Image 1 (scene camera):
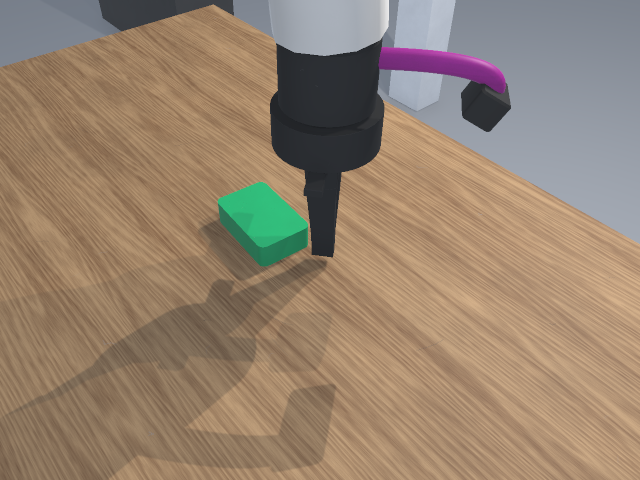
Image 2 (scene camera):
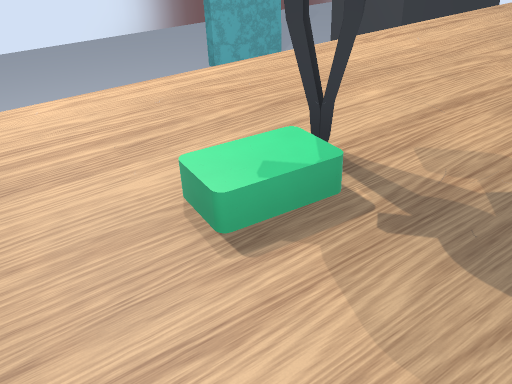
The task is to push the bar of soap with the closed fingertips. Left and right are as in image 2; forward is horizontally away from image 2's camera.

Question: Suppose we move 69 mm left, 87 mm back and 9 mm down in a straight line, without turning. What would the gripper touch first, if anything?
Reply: The bar of soap
